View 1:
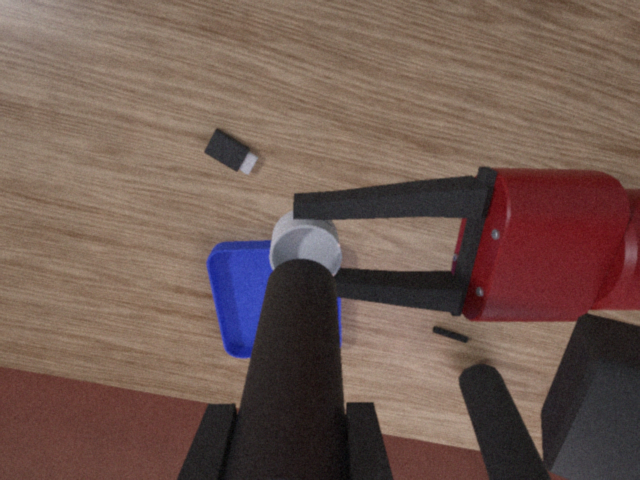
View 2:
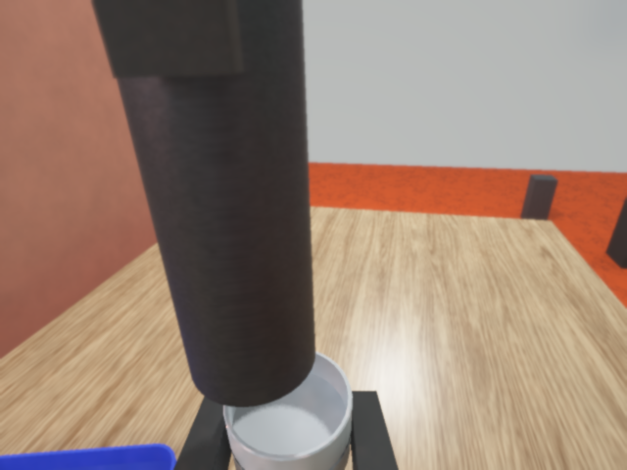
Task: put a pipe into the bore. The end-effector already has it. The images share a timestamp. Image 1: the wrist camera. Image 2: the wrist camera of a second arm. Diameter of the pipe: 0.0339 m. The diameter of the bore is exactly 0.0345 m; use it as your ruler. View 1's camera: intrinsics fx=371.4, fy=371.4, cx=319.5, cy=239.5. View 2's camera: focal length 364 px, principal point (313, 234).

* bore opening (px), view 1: (305, 258)
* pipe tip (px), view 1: (301, 288)
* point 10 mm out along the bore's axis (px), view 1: (306, 268)
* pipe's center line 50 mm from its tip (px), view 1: (295, 367)
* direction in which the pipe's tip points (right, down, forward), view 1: [0.00, -0.46, 0.89]
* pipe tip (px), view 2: (254, 353)
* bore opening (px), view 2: (288, 394)
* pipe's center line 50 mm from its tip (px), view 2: (230, 178)
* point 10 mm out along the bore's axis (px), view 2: (286, 370)
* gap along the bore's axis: 14.2 mm
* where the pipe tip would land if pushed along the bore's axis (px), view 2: (259, 388)
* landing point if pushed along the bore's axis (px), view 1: (301, 272)
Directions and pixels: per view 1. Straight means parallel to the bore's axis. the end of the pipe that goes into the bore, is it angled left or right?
right
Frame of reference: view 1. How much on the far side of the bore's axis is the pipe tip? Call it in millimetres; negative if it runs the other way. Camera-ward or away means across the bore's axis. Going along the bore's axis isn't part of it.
8.7
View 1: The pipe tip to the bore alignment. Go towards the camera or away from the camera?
towards
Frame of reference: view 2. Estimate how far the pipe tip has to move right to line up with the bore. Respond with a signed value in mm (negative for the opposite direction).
8.1
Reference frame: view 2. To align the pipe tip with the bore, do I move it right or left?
right
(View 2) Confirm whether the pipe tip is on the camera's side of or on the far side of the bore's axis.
far side
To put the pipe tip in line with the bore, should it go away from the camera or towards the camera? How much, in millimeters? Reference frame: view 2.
towards, 3.8 mm
